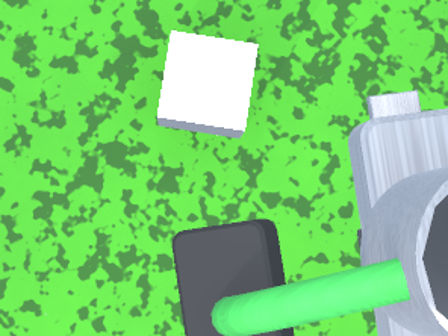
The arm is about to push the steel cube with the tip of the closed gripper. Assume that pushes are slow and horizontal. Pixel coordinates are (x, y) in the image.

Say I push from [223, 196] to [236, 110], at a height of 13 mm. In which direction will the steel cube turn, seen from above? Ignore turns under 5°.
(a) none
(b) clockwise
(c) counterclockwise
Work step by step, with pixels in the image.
In the image, it goes mostly up.
The center of mass is at [206, 86].
The push's line passes right of the center of mass.
Pushing up, right of the center of mass, turns it counterclockwise.
Answer: c
